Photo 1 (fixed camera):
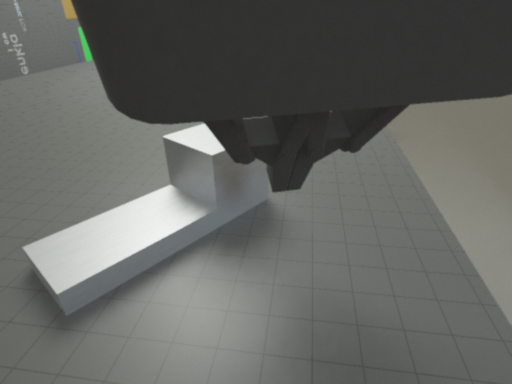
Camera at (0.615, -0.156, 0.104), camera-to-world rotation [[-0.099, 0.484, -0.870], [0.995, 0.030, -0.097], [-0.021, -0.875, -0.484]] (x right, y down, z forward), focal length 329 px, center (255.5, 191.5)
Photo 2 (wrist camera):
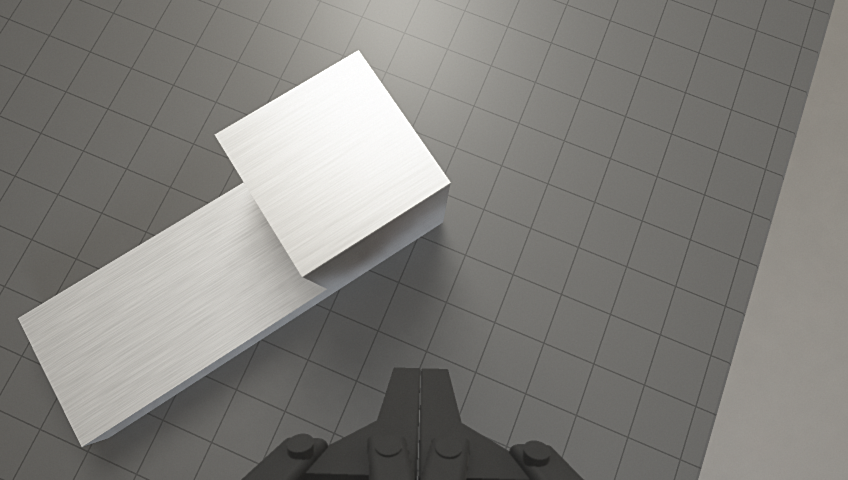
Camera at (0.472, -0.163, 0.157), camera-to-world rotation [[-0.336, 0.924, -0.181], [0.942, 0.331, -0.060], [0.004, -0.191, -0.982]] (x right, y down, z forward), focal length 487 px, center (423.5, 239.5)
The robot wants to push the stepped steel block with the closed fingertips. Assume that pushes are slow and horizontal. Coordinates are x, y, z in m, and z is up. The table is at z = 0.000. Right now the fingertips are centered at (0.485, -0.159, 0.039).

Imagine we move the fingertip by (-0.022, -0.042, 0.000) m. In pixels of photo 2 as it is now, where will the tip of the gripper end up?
(291, 244)

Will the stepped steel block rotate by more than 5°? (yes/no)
no

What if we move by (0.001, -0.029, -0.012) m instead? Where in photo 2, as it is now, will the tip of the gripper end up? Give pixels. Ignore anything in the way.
(314, 350)

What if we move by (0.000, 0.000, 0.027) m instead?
(419, 410)

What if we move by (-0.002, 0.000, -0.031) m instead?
(422, 375)
